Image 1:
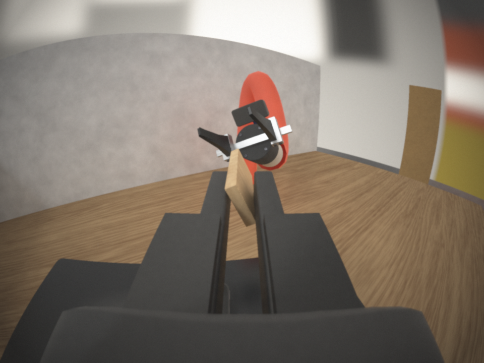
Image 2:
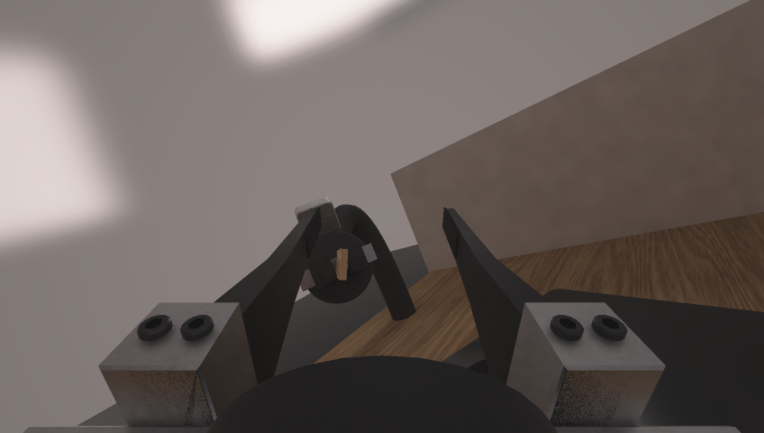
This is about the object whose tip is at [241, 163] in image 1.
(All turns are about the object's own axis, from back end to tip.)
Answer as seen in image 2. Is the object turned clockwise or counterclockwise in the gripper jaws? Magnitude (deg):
clockwise, 25°
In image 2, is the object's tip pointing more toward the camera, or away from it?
toward
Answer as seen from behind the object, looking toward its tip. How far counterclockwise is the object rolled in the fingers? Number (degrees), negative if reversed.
25
